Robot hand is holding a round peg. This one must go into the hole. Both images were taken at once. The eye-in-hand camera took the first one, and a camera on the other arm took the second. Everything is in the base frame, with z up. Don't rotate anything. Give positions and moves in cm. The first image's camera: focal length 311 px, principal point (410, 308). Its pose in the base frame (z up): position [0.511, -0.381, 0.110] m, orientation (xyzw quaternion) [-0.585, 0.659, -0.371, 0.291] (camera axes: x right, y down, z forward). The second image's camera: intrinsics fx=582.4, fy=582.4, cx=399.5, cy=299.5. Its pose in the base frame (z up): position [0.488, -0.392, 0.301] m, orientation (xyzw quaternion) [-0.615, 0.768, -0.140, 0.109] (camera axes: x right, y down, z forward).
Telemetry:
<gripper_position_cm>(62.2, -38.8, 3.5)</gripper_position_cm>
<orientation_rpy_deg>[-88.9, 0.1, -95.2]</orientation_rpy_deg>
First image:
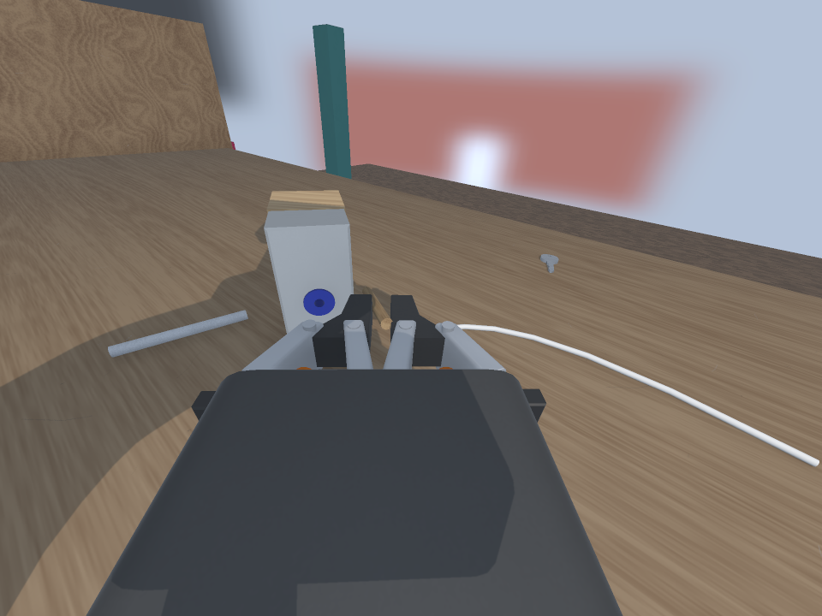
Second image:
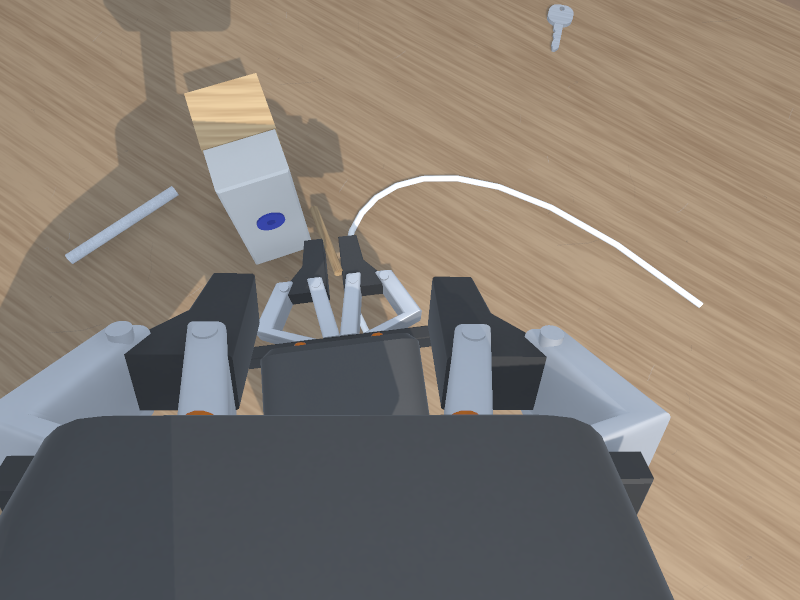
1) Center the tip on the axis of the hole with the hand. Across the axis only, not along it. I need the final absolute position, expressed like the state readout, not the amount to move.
(61.9, -36.5, 2.8)
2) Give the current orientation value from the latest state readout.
[-88.9, 0.1, -95.2]
